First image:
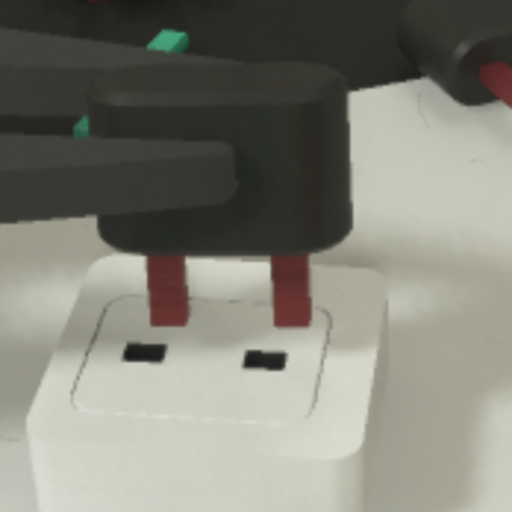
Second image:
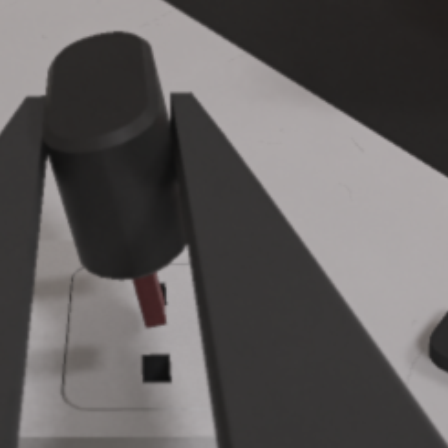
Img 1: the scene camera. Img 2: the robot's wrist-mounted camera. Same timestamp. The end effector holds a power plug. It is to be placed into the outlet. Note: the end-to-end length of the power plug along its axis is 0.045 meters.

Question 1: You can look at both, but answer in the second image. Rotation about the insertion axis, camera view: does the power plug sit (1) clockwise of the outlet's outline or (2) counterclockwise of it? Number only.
2
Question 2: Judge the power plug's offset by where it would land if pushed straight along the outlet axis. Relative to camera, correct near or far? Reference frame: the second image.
Near
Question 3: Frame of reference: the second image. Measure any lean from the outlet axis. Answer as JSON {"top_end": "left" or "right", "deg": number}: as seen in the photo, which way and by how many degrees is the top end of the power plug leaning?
{"top_end": "left", "deg": 12.3}
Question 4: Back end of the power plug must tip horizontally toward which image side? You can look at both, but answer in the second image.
Right
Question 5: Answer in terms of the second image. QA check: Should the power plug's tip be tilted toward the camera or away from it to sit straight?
The tip should be tilted 2.9° toward the camera.
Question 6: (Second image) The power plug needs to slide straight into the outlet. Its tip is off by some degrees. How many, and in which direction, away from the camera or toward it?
2.9 degrees, away from the camera.
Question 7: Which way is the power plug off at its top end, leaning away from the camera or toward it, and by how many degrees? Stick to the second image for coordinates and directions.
Toward the camera, 2.9°
